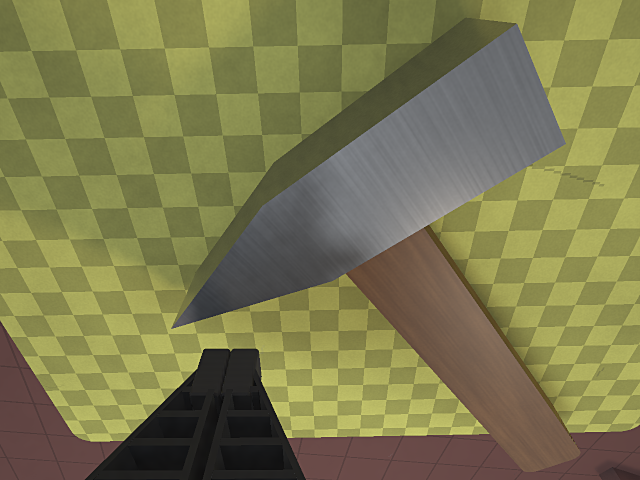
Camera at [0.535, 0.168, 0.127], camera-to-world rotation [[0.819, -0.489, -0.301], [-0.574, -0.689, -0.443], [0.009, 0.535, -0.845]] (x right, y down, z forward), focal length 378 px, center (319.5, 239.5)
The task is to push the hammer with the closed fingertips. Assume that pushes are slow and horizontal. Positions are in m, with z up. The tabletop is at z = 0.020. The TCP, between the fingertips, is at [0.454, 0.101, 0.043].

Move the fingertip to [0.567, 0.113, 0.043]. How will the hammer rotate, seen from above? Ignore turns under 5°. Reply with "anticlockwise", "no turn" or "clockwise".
no turn
